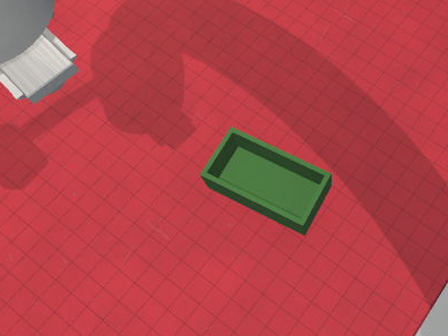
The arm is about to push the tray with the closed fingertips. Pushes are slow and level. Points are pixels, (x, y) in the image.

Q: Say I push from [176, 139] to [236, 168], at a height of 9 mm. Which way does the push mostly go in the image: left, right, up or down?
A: right

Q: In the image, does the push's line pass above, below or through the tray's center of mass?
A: Through it

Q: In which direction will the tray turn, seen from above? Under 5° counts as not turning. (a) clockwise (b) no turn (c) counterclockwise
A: b
